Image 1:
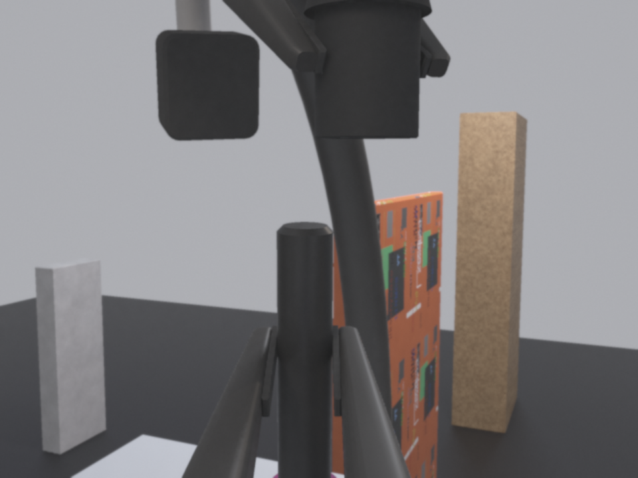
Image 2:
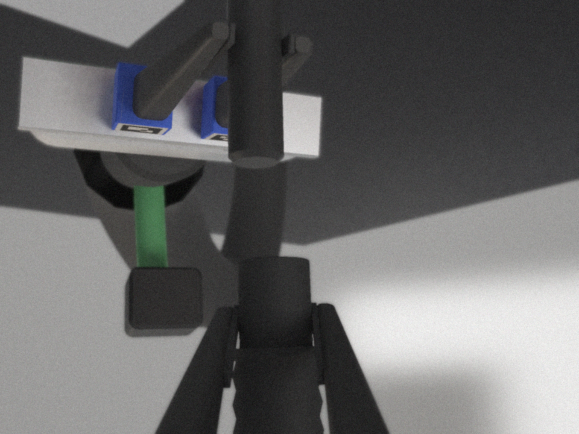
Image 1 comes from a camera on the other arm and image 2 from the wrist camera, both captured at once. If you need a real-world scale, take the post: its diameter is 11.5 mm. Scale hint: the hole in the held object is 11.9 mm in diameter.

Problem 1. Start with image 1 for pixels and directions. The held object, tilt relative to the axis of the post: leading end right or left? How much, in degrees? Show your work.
Leading end at (366, 138)
10 mm back along its center line: (366, 76)
If it were straight, that would be at (367, 76)
The difference has a component of 0.5 px left
At about 6.15 px/mm, that's 0.5 / 6.15 = 0.1 mm
Its rear end leans asin(0.1 / 10) = 1° that way, so its leading end points right
Answer: right, 1 degree

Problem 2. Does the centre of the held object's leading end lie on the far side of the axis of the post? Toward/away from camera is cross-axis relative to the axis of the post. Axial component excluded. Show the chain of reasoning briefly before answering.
Image 1: leading end at (366, 138), post at (305, 225)
Image 2: leading end at (273, 261), post at (256, 162)
Let g be the gap along the axis, d the offset away from image 1's camera, and s the offset to the right in image 1
s ≈ 11.0 mm
In image 1 it looks 14.4 mm out along the axis: 0.99 g + 0.16 d - 0.01 s = 14.4
In image 2 it looks 23.4 mm out along the axis: 0.97 g - 0.25 d + 0.08 s = 23.4
Solving: g = 18.0 mm, d = -20.4 mm
Answer: no

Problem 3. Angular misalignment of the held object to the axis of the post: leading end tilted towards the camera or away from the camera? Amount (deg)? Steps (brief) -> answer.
If it were straight, the held object would be seen about 88° from end-on
It's seen about 91° from end-on
Its rear end leans 91 - 88 = 3° away from the camera, so its leading end points towards the camera
Answer: towards, 3 degrees
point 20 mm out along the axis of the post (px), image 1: (305, 124)
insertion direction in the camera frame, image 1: [0.00, 0.98, 0.17]
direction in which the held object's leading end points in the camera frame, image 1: [0.00, 0.99, 0.13]
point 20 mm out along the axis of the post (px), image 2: (257, 260)
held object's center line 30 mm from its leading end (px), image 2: (277, 392)
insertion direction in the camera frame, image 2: [-0.02, -0.98, 0.18]
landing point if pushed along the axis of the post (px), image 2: (272, 187)
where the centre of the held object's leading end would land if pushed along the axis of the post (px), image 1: (364, 245)
